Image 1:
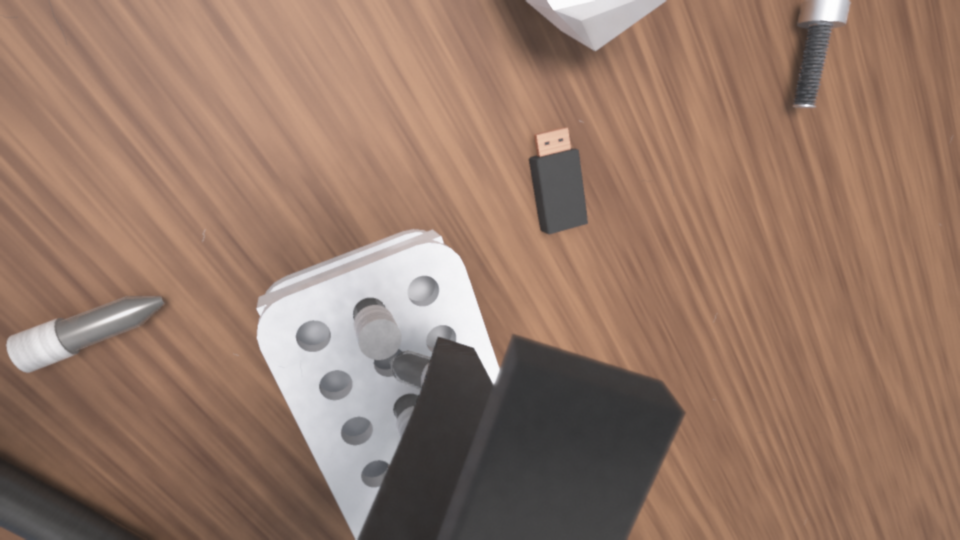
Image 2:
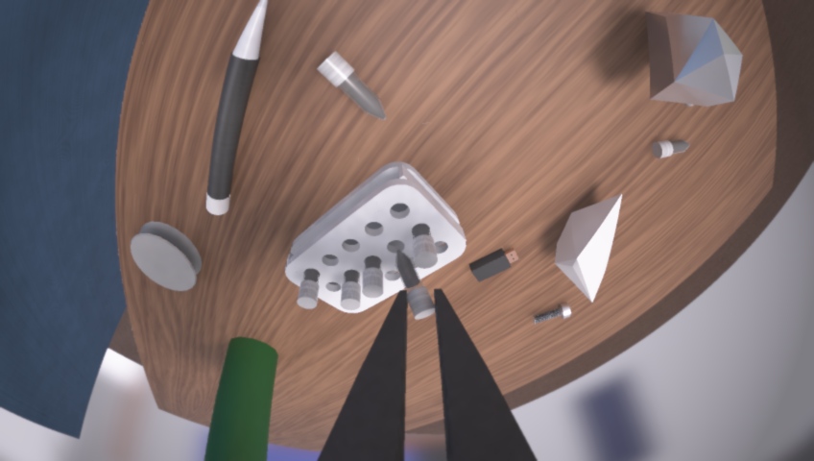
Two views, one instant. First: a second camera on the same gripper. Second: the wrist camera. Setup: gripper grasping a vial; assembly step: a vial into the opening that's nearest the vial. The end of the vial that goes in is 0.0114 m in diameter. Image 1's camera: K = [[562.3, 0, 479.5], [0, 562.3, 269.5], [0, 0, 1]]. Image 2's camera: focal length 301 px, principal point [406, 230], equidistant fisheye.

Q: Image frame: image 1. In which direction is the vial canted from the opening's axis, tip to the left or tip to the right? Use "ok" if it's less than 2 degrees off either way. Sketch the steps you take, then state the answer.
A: Tip at [393, 362]
20 mm back along its center line: [420, 371]
If it were straight, that would be at [402, 385]
The difference has a component of 21.6 px to the right
At about 3.04 px/mm, that's 21.6 / 3.04 = 7.1 mm
Its back end leans asin(7.1 / 20) = 21° that way, so its tip points to the left
Final answer: left
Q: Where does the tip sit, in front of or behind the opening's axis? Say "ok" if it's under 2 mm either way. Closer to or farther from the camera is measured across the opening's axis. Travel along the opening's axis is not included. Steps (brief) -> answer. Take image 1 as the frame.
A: Image 1: tip at [393, 362], opening at [389, 362]
Image 2: tip at [398, 249], opening at [395, 246]
Let g be the gap along the axis, d the offset away from image 1's camera, and s the offset to the right in image 1
s ≈ 1.1 mm
In image 1 it looks 0.4 mm out along the axis: 0.43 g + 0.9 d - 0.01 s = 0.4
In image 2 it looks 2.2 mm out along the axis: 0.7 g + 0.43 d + 0.57 s = 2.2
Solving: g = 2.8 mm, d = -0.9 mm
Final answer: ok
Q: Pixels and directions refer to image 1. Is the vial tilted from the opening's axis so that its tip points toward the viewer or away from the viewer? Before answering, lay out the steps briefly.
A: Tip at [393, 362]
20 mm back along its center line: [420, 371]
If it were straight, that would be at [402, 385]
The difference has a component of 4.2 px toward the viewer
At about 2.67 px/mm, that's 4.2 / 2.67 = 1.6 mm
Its back end leans asin(1.6 / 20) = 5° that way, so its tip points away from the viewer
Final answer: away
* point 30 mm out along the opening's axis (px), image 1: [404, 399]
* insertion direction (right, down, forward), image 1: [-0.31, -0.25, 0.92]
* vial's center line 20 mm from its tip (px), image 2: [409, 275]
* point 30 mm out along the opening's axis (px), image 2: [398, 282]
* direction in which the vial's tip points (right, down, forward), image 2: [-0.36, -0.77, 0.53]
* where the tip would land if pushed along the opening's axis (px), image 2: [397, 246]
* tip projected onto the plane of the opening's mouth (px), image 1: [391, 359]
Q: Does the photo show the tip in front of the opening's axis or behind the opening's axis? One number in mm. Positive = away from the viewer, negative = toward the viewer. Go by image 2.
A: 0.4
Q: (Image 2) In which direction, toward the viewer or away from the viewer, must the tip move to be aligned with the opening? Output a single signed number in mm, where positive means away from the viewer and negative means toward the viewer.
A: -0.4
